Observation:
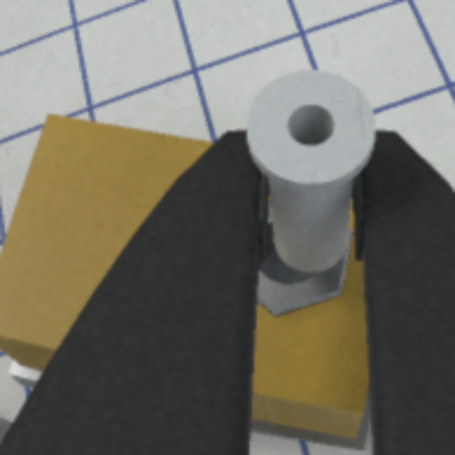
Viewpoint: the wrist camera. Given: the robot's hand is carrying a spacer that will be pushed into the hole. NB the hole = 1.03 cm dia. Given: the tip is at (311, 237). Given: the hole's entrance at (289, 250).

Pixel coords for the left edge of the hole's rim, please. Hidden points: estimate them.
(253, 251)
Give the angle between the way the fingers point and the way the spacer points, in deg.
64°
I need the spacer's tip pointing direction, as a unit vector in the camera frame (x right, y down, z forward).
[0.00, 0.43, 0.90]
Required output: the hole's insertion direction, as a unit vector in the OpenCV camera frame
[0.00, 0.43, 0.90]
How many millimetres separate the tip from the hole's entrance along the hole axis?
6.3 mm
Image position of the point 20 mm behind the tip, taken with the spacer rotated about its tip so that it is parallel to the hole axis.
(311, 175)
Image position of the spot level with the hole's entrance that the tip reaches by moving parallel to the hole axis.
(311, 253)
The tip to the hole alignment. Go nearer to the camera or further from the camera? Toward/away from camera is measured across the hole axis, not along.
further
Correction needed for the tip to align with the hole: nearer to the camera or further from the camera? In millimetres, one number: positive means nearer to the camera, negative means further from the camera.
-0.7
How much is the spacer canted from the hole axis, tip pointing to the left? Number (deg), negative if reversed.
0
